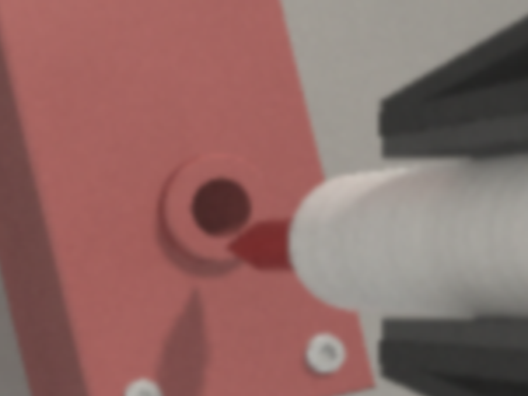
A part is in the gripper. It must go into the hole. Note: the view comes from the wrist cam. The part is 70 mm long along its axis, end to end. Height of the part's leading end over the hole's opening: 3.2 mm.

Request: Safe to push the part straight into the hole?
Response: No. Shift the part 4.4 mm up in the image and 1.0 mm away from the camera. Then push it straight in.
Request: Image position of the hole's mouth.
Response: [221, 207]
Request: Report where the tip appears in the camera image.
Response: [229, 247]
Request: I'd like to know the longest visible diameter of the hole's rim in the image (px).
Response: 61
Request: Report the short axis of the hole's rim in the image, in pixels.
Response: 60
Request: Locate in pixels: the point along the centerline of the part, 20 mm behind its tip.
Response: [329, 243]
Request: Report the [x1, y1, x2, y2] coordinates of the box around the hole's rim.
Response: [191, 177, 251, 238]
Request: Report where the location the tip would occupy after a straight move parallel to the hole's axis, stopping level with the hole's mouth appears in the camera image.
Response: [215, 247]
